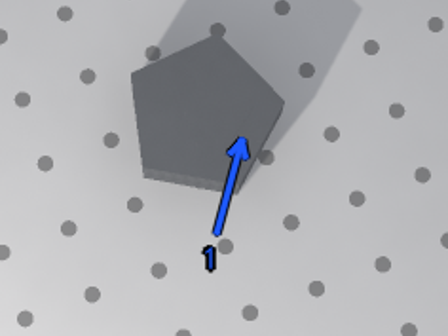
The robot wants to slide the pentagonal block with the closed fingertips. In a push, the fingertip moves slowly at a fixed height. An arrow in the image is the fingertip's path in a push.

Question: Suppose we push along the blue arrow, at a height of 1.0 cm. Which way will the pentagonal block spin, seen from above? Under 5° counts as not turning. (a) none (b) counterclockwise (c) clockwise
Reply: b
